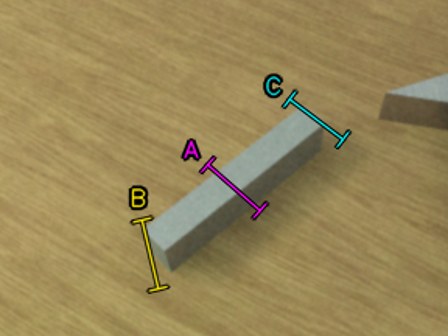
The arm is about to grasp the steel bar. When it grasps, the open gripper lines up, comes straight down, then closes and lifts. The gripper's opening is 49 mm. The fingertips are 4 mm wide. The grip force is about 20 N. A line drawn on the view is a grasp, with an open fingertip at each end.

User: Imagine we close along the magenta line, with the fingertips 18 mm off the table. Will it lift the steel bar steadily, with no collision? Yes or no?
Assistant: Yes
